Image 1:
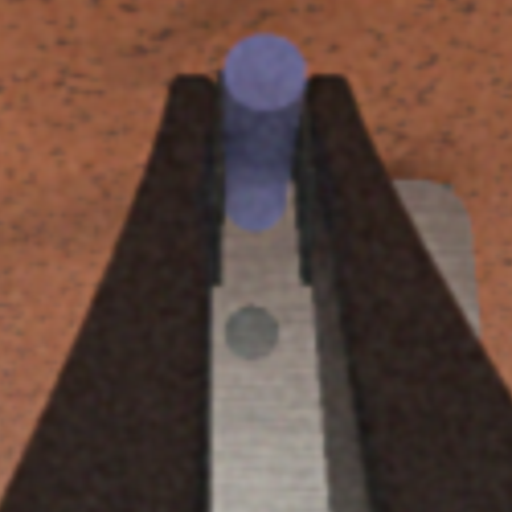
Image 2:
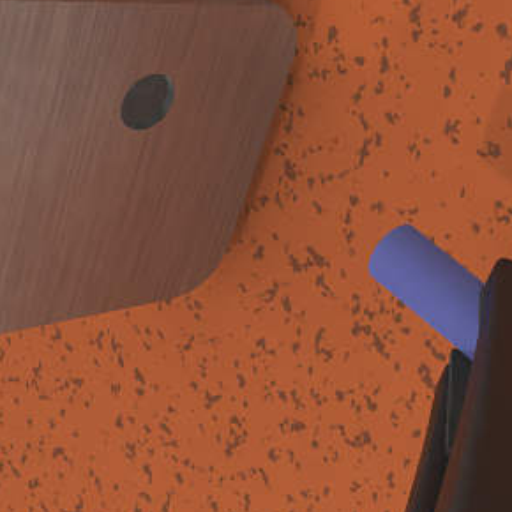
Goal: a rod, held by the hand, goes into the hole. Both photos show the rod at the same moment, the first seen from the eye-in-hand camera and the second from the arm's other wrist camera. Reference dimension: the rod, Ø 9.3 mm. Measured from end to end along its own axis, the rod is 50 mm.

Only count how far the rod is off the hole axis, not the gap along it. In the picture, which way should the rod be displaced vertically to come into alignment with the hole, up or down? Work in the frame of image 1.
Down
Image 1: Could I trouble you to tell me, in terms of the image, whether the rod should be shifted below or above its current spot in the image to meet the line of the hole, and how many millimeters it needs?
Below, 11.1 mm
